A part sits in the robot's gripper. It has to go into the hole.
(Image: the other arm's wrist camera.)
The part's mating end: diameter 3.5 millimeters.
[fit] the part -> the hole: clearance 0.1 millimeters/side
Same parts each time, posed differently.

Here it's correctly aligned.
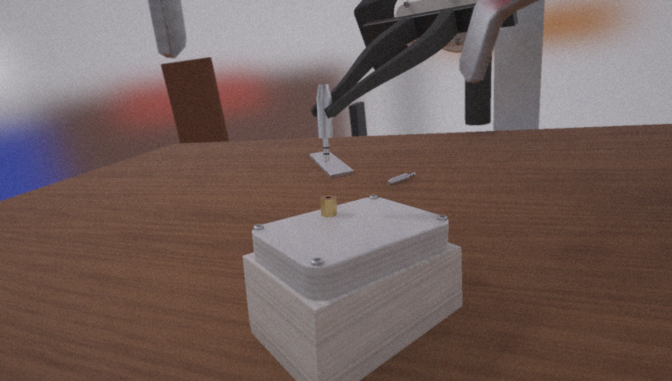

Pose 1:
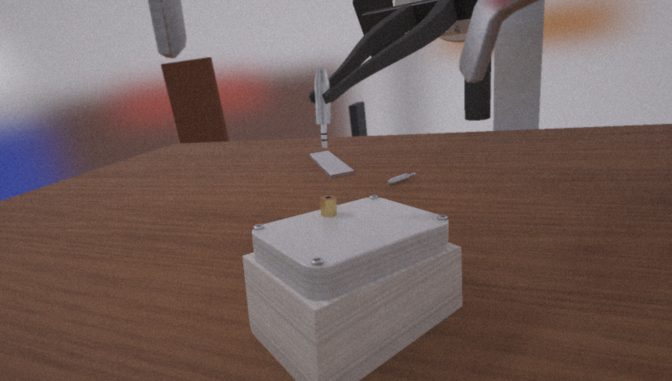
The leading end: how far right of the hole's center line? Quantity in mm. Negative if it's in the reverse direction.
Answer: -1

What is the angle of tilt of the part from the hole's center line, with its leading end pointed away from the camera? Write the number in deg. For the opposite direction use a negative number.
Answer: 0

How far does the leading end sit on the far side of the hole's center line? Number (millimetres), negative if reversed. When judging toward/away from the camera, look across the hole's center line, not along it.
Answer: +1
